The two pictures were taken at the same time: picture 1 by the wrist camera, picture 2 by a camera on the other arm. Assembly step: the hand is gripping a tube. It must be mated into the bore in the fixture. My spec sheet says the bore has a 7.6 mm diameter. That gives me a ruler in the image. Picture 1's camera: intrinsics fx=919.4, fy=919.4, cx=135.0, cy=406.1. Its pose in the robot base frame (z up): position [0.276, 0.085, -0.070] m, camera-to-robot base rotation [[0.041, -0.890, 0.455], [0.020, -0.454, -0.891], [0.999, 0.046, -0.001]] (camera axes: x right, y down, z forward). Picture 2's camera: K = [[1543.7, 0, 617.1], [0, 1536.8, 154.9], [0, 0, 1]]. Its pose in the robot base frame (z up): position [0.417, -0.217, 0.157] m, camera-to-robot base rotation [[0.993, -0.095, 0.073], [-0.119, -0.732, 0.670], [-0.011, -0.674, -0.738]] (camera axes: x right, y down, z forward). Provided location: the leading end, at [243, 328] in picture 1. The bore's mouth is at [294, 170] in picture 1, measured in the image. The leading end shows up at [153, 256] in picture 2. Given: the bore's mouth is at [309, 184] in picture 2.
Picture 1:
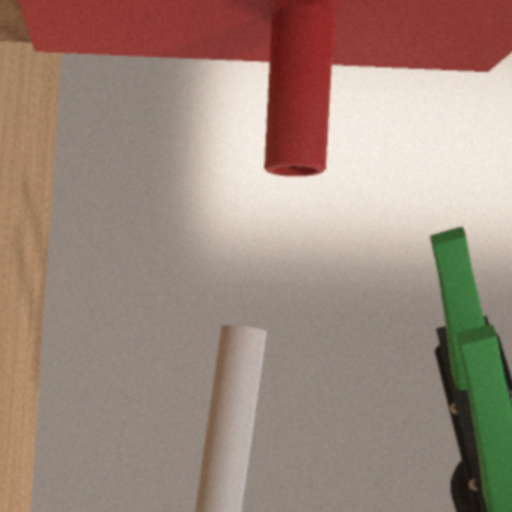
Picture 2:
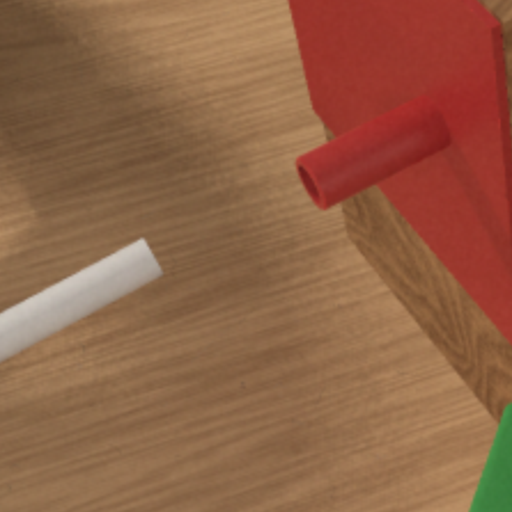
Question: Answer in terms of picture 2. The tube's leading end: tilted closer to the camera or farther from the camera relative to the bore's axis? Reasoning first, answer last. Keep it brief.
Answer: If it were straight, the tube would be seen about 83° from end-on
It's seen about 90° from end-on
Its tail end leans 90 - 83 = 7° farther from the camera, so its leading end points closer to the camera
Answer: Closer
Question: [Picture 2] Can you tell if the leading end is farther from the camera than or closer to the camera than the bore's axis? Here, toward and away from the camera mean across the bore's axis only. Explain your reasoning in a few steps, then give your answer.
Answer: Picture 2: leading end at [153, 256], bore at [309, 184]
Picture 1: leading end at [243, 328], bore at [294, 170]
Let g be the gap along the axis, d the offset away from picture 2's camera, and s the offset downward in picture 2
s ≈ -1.1 mm
In picture 2 it looks 29.3 mm out along the axis: 0.98 g + 0.22 d = 29.3
In picture 1 it looks -6.7 mm across the axis (right is positive): -0.64 d - 0.77 s = -6.7
Solving: g = 27.3 mm, d = 11.8 mm
Answer: Farther
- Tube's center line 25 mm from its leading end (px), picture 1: [221, 483]
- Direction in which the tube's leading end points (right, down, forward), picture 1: [0.14, -0.99, 0.01]
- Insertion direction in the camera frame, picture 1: [0.05, -1.00, -0.04]
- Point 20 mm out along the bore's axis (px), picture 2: [204, 237]
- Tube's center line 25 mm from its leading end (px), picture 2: [17, 328]
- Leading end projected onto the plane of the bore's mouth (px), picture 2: [293, 185]
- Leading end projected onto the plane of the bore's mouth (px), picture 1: [252, 156]
